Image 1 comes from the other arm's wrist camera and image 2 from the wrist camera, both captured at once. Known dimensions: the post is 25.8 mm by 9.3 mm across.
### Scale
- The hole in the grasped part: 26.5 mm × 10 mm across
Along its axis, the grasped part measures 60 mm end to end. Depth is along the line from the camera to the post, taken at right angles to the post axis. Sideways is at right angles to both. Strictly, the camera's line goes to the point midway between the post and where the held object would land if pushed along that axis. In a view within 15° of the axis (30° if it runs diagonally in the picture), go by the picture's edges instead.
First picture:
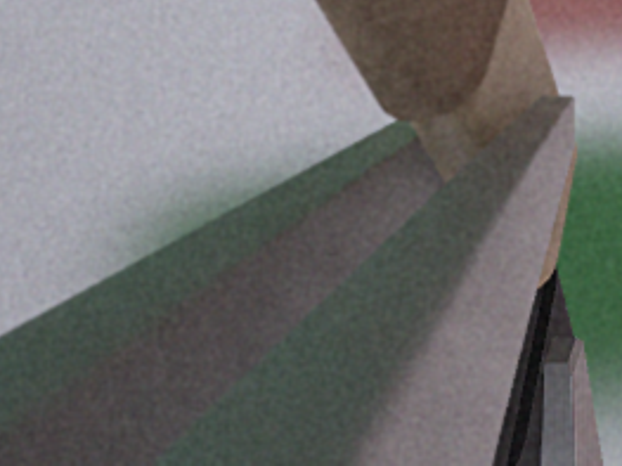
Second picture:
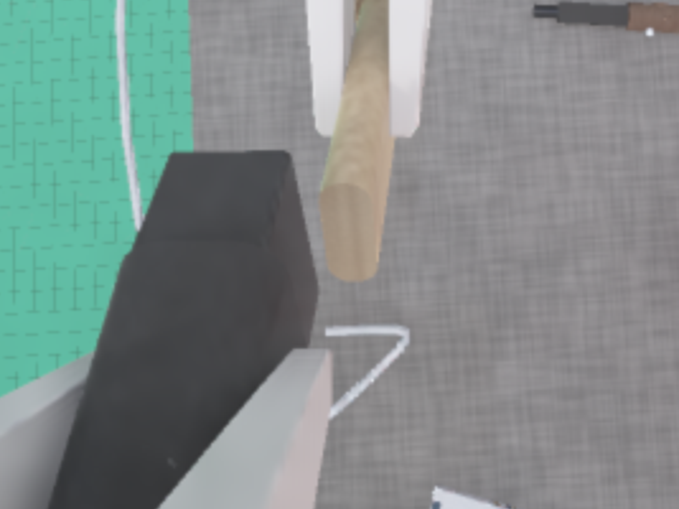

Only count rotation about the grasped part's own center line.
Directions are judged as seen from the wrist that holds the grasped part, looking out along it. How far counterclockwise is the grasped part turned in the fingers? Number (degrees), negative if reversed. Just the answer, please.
0
